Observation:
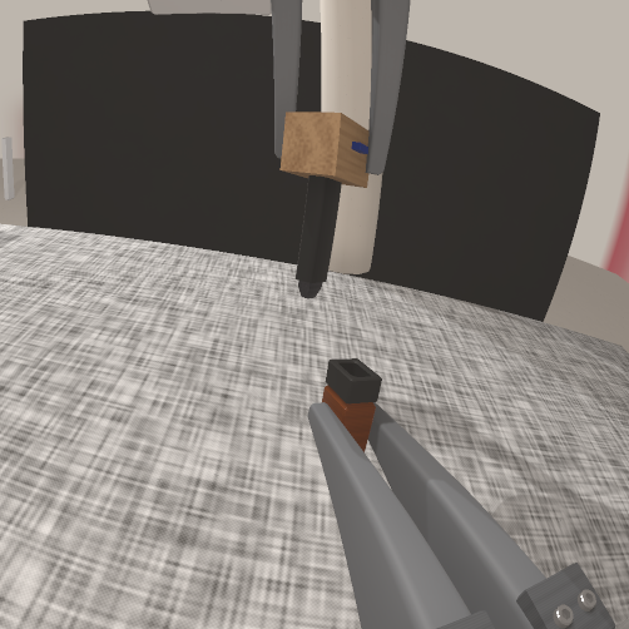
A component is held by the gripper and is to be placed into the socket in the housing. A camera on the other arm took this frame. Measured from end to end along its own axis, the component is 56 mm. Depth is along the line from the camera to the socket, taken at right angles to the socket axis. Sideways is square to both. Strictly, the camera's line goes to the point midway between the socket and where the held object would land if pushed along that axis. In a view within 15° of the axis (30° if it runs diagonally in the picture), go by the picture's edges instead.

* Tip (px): x=308, y=297
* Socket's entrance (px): x=355, y=368
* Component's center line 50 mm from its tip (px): x=329, y=140
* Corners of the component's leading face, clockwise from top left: x=300, y=296, x=308, y=295, x=315, y=297, x=307, y=298
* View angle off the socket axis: 70°
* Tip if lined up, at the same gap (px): x=361, y=328
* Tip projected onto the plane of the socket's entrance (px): x=304, y=329
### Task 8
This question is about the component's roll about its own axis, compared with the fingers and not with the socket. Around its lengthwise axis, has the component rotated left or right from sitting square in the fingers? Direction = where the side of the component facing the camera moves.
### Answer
Left
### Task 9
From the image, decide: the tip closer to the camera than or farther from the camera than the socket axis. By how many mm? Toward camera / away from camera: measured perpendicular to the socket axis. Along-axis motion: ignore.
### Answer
Farther, 29 mm
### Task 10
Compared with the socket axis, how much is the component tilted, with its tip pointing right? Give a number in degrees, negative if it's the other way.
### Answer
-4
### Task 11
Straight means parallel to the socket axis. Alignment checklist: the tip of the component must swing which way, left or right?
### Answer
right
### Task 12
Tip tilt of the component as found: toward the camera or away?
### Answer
As found, the tip is tilted 2° toward the camera.
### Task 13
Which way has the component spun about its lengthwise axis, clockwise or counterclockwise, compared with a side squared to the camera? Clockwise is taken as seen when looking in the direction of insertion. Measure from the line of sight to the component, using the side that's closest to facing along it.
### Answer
Clockwise
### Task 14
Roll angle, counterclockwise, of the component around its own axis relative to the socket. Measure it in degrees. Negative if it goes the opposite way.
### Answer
-53
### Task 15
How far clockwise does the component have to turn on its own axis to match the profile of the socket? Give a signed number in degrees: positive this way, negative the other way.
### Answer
-53
